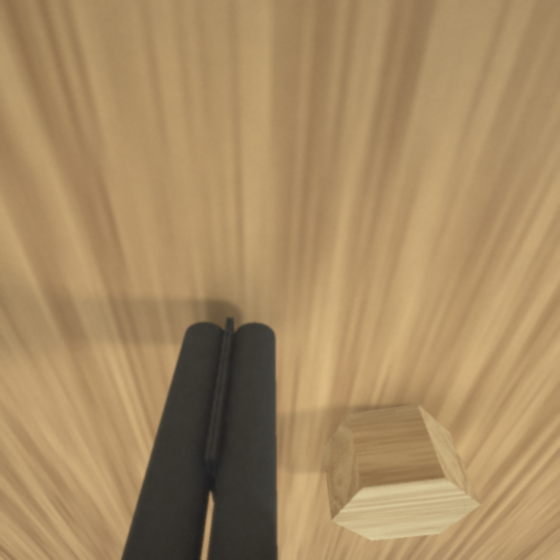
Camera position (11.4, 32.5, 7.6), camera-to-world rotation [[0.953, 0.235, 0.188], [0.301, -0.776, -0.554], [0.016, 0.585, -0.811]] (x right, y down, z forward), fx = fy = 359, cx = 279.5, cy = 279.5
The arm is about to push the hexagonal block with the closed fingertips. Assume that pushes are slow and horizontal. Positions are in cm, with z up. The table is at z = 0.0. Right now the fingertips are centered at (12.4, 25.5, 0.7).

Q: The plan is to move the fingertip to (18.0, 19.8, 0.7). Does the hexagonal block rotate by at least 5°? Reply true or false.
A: true

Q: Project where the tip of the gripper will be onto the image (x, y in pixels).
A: (340, 471)

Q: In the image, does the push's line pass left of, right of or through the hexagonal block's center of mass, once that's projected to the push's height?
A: Left of it

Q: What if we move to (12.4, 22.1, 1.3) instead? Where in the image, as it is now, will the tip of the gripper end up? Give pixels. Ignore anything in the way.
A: (204, 432)
